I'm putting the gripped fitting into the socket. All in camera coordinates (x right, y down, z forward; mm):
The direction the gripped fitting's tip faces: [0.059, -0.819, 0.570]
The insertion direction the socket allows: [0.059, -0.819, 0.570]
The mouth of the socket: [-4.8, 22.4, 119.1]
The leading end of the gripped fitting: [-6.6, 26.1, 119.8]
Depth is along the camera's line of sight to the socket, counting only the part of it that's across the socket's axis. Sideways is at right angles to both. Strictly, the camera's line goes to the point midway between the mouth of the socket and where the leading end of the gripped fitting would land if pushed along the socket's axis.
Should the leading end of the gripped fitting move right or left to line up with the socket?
right

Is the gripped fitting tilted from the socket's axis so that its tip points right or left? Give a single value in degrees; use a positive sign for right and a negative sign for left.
0

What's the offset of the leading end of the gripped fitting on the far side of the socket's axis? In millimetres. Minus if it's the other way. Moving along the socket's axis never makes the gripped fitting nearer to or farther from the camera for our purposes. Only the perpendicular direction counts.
+2.7

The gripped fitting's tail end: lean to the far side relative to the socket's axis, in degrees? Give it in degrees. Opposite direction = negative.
0
